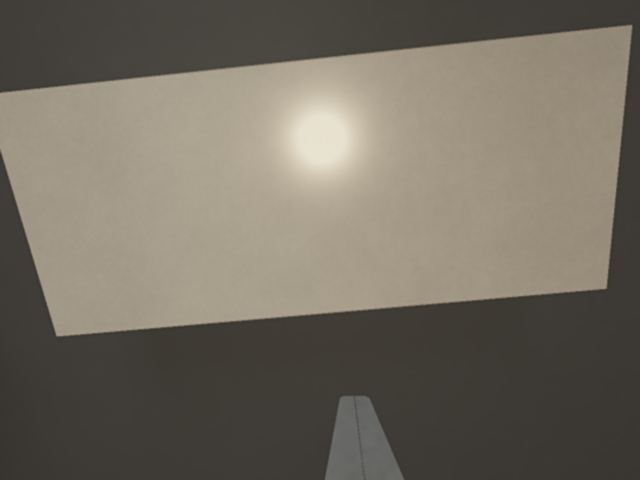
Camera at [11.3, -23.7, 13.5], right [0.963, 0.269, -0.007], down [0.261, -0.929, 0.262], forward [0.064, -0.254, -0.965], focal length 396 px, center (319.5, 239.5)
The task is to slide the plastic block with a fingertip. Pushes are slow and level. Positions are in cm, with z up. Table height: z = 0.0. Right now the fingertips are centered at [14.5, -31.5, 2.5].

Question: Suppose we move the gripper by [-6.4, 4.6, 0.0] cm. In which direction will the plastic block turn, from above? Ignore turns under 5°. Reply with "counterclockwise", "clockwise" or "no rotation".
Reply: clockwise

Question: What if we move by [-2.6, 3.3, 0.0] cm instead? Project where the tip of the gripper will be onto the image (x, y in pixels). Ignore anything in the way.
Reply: [300, 289]
